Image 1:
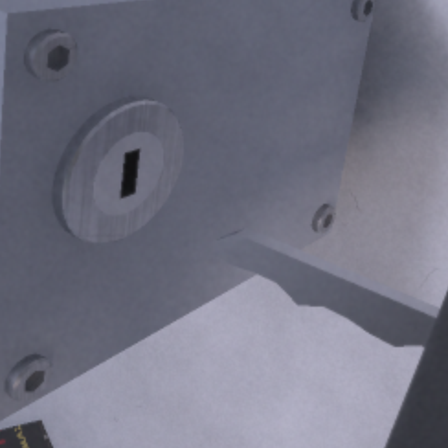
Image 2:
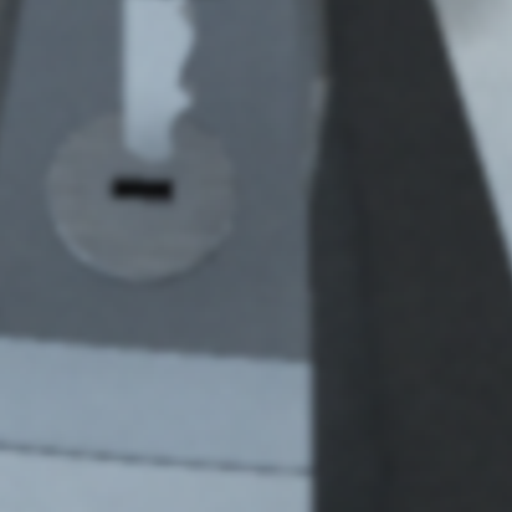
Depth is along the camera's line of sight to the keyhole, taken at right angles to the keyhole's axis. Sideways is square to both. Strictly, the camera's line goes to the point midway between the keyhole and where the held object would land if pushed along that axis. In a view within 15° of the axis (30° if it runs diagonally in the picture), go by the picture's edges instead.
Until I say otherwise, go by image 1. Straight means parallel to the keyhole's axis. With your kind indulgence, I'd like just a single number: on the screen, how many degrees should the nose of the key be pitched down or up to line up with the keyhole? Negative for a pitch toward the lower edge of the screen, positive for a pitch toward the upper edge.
+2°
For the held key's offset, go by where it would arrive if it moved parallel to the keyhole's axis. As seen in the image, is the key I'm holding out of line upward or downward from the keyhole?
downward
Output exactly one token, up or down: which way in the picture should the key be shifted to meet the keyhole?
up
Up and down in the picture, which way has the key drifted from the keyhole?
Down
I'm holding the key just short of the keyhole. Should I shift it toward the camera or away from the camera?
I should shift it away from the camera.
